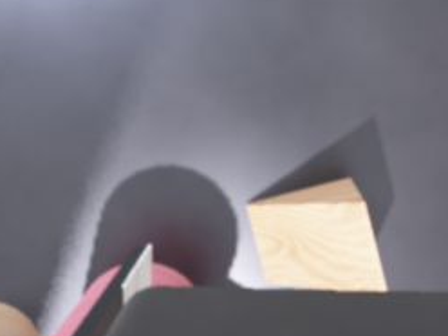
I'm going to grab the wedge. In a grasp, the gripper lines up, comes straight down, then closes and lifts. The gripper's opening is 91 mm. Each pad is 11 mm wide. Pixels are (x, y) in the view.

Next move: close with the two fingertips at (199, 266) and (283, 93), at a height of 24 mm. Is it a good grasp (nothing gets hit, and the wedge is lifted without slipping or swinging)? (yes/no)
no
